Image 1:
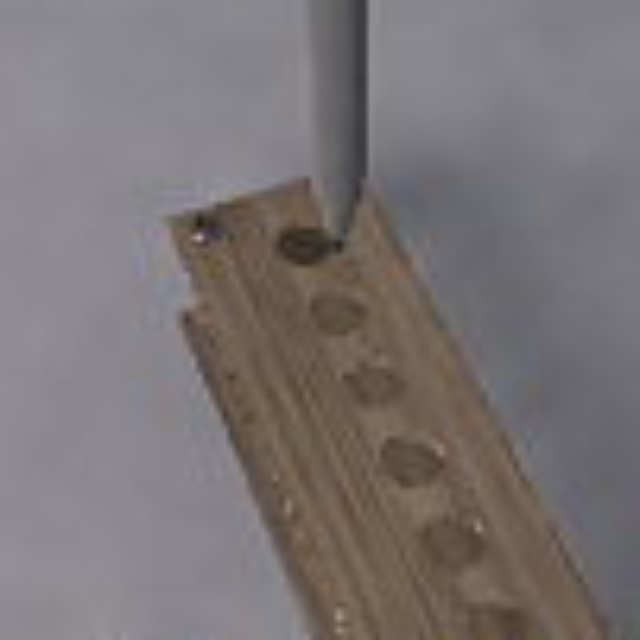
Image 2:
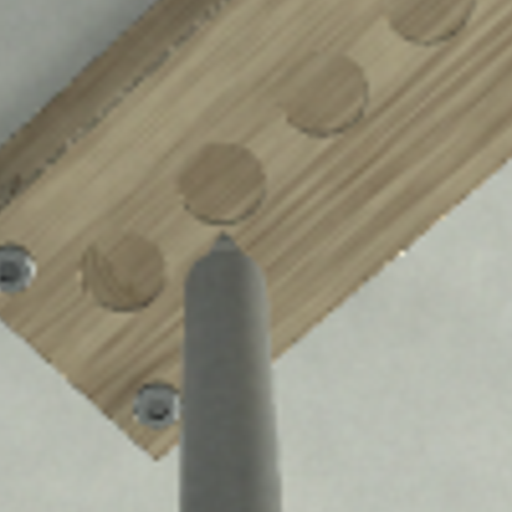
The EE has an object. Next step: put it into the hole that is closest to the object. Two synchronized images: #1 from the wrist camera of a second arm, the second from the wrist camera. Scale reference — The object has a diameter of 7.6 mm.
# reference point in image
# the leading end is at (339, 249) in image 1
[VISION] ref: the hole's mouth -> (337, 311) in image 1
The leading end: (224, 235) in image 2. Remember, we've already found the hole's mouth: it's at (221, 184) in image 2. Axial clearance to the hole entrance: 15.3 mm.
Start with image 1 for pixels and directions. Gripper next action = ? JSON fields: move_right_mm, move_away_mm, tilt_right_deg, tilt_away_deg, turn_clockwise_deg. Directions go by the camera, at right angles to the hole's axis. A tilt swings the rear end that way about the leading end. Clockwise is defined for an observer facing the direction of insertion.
{"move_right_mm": -0.3, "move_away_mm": 0.2, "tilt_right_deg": 0, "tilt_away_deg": 0, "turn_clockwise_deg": 0}
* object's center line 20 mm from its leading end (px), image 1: (338, 157)
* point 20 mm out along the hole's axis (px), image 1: (336, 227)
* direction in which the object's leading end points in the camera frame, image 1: [0.01, 0.60, 0.80]
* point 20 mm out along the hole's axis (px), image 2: (223, 257)
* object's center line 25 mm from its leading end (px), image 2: (226, 344)
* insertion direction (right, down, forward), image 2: [-0.01, -0.34, 0.94]
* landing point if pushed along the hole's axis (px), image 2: (222, 181)
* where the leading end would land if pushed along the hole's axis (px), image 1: (339, 312)
